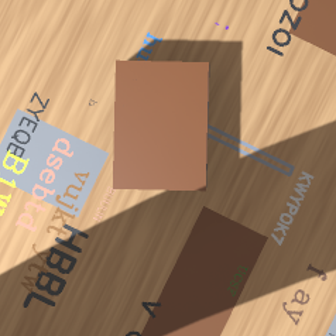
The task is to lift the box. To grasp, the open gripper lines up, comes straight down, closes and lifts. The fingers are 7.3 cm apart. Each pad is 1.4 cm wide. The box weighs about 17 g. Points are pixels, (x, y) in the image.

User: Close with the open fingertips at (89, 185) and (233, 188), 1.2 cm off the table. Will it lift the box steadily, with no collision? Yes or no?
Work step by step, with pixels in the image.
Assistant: Way in: clear.
The fingers overlap it by 1.1 cm from their tips.
Width at the pads: 4.5 cm
Once gripped, the pads press on it head-on.
Weight: about 17 g
Center of mass: (162, 125), 3.0 cm horizontally from the middle of where it's gripped
The pads can hold that.
Answer: Yes
